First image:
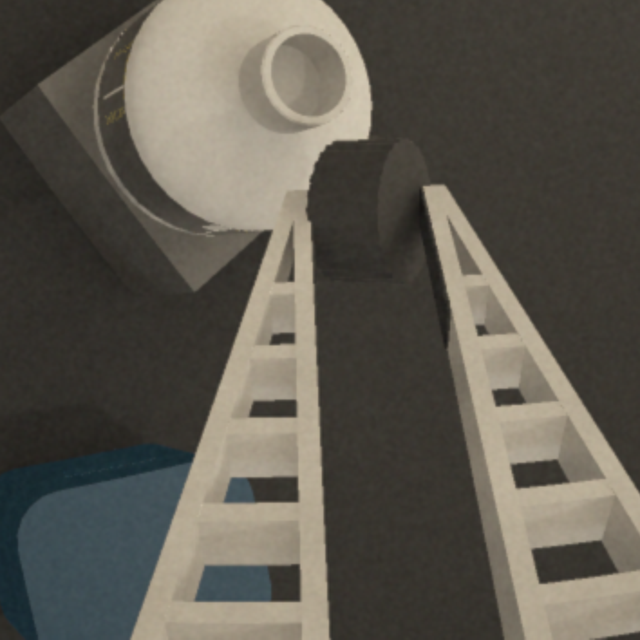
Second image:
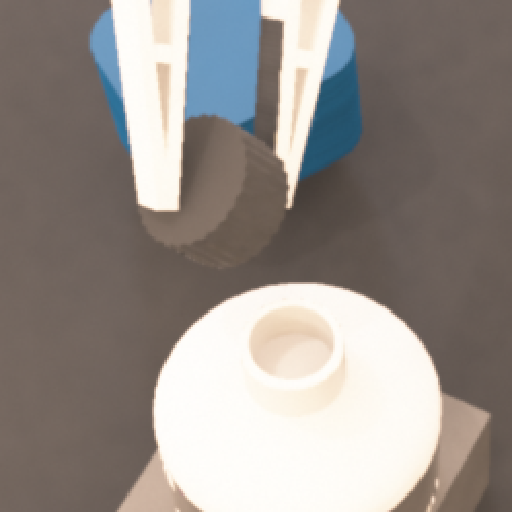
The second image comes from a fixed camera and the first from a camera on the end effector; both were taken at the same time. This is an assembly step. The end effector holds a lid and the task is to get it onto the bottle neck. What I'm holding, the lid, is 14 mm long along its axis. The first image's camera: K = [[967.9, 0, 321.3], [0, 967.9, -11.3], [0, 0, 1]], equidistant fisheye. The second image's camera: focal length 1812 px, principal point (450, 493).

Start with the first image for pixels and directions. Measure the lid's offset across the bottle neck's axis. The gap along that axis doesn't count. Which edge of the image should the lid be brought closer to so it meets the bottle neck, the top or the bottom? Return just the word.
top
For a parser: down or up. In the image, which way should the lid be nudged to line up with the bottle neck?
up
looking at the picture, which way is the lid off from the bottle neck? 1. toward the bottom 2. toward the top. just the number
1
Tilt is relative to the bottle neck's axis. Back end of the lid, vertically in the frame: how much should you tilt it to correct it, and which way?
12.7°, up
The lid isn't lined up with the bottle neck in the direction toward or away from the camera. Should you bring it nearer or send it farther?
Farther
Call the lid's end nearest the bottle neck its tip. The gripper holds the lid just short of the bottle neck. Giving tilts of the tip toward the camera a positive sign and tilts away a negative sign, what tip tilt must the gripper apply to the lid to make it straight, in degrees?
-32.4°
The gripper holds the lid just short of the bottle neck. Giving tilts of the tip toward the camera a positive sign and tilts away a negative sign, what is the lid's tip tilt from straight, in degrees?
+32.4°
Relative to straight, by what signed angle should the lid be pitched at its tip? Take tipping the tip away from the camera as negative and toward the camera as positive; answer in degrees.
-32.4°
